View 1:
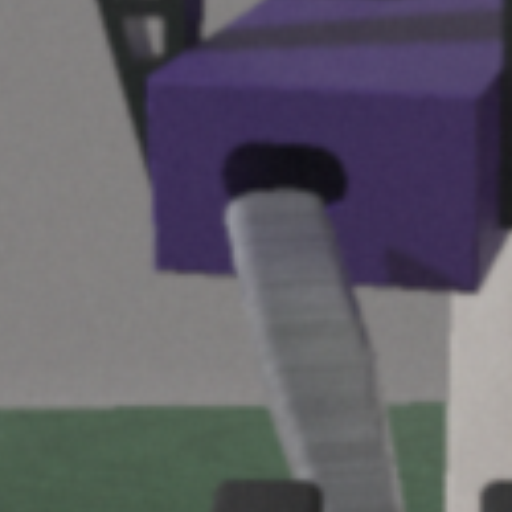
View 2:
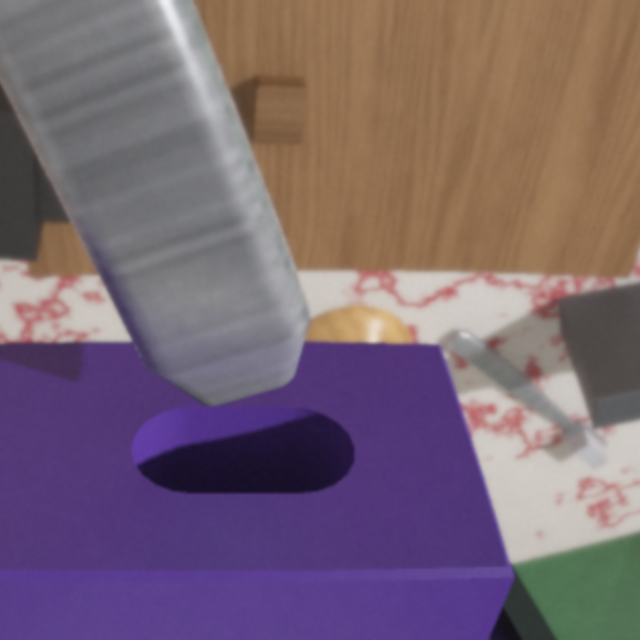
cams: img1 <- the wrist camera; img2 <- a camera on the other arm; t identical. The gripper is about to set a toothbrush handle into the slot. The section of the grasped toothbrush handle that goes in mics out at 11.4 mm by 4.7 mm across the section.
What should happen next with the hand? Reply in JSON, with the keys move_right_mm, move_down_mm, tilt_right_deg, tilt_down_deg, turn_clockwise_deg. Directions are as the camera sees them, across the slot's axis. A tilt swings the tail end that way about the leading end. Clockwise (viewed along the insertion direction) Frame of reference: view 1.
{"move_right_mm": 0.1, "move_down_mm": -1.7, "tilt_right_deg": -21, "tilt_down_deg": -3, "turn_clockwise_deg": 0}
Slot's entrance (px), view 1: (284, 178)
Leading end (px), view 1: (273, 203)
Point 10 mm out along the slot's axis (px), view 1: (260, 203)
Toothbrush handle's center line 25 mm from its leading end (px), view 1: (295, 284)
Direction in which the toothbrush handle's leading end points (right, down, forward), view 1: [-0.15, -0.39, 0.91]
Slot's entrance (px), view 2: (243, 447)
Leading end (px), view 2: (246, 383)
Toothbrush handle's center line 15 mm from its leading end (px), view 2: (161, 188)
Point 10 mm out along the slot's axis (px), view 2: (249, 328)
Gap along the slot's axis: 4 mm
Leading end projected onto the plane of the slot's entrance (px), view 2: (244, 431)
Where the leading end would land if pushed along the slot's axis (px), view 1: (283, 192)
